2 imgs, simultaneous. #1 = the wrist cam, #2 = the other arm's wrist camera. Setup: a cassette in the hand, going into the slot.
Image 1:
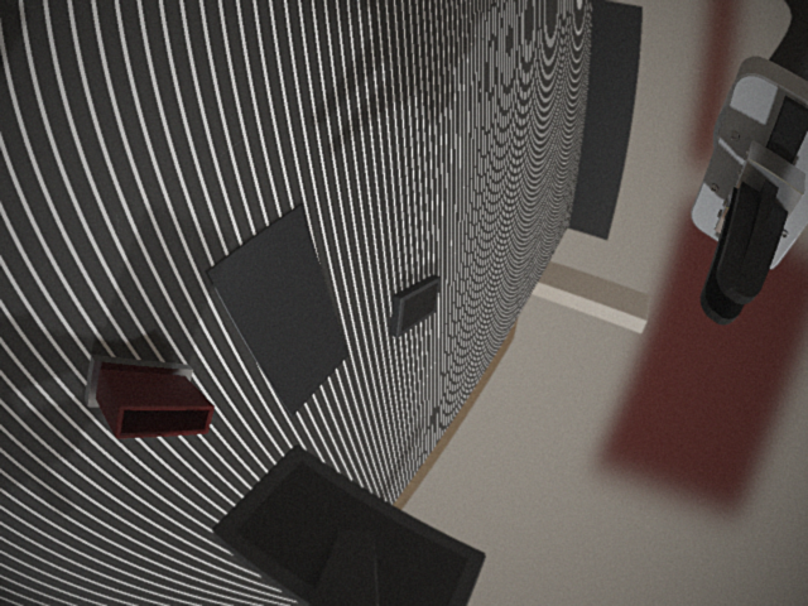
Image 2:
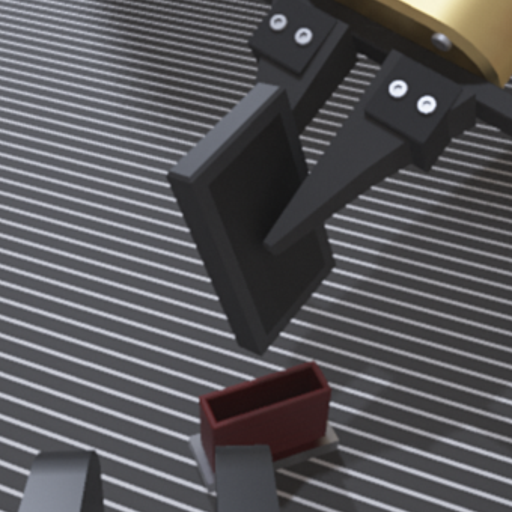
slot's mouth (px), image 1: (167, 421)
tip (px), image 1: (255, 489)
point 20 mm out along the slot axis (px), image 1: (194, 453)
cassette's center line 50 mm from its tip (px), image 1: (416, 591)
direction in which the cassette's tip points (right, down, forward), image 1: [-0.86, -0.46, 0.22]
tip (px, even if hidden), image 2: (289, 307)
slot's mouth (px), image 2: (265, 393)
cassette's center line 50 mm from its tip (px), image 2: (241, 170)
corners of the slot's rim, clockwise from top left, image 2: (206, 399), (311, 365), (324, 387), (216, 421)
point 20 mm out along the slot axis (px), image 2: (267, 353)
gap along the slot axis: 51.0 mm
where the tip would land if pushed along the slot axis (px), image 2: (282, 415)
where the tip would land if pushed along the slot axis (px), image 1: (169, 398)
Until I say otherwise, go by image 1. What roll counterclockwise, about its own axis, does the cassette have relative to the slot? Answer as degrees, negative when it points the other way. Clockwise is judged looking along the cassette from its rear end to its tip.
30
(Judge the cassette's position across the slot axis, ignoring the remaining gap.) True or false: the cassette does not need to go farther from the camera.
False
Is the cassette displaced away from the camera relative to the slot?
No
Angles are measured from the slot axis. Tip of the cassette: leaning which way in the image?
Left
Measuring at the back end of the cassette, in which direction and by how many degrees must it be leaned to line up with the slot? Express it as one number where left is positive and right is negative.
+5°
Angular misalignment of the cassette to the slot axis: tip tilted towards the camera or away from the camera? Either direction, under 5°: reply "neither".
towards
